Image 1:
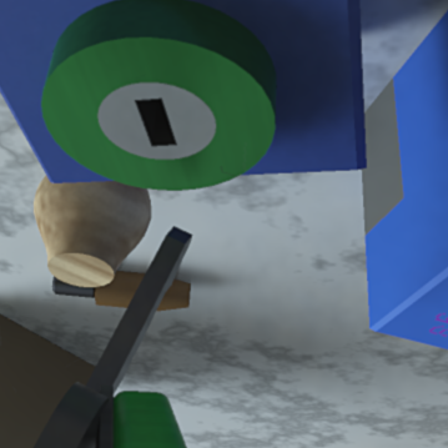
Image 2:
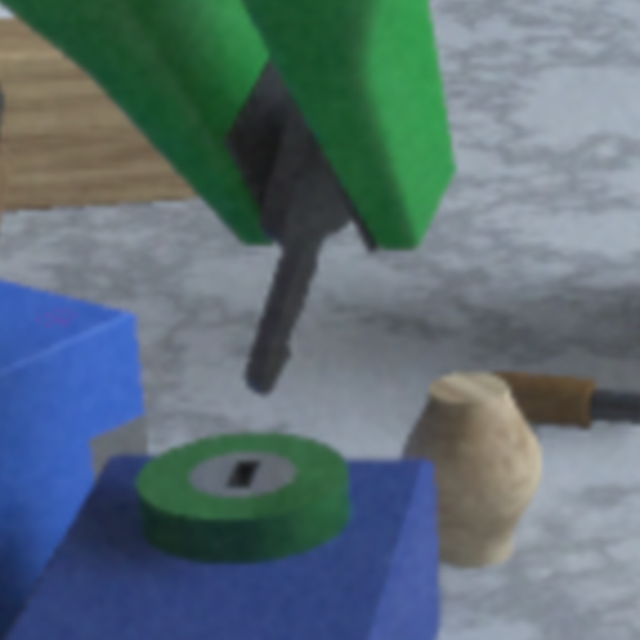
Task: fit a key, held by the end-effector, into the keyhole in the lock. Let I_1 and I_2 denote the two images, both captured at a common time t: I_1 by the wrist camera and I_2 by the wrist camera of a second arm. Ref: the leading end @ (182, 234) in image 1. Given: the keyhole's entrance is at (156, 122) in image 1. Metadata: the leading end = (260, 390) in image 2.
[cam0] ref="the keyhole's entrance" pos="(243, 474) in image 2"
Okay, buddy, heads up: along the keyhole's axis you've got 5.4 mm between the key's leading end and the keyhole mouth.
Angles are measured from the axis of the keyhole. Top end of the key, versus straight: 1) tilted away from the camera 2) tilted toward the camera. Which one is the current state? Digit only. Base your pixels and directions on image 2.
2
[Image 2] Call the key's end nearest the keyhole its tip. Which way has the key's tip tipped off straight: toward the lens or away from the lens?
Away from the lens, by 5°.
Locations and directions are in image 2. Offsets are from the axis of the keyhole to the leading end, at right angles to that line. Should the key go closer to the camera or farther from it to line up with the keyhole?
Closer
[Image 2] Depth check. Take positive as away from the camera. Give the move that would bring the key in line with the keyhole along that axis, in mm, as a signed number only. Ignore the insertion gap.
-15.7
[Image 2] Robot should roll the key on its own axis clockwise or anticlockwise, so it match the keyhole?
anticlockwise
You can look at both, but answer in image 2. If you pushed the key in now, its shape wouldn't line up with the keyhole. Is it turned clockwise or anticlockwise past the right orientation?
It's turned clockwise past it.
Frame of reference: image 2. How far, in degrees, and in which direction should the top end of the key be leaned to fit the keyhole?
19° to the left
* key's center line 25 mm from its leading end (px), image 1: (91, 409)
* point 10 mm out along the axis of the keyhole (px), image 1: (146, 191)
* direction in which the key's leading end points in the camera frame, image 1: [0.44, -0.75, 0.48]
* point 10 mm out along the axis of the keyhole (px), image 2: (237, 405)
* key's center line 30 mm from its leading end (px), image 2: (319, 197)
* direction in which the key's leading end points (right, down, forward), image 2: [-0.35, 0.85, 0.39]
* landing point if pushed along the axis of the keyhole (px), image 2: (262, 425)
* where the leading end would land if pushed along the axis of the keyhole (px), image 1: (186, 199)
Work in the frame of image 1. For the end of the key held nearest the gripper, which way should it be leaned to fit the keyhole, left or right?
right
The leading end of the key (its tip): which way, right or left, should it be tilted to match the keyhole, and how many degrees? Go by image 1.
Left, 19°
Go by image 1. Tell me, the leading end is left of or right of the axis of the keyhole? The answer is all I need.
right
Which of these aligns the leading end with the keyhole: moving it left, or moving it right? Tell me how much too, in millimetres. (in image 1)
left, 4.9 mm
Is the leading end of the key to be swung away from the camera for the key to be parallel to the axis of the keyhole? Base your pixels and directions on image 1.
yes
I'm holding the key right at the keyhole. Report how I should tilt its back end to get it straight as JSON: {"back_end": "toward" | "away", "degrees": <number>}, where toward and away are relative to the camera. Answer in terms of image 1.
{"back_end": "toward", "degrees": 5}
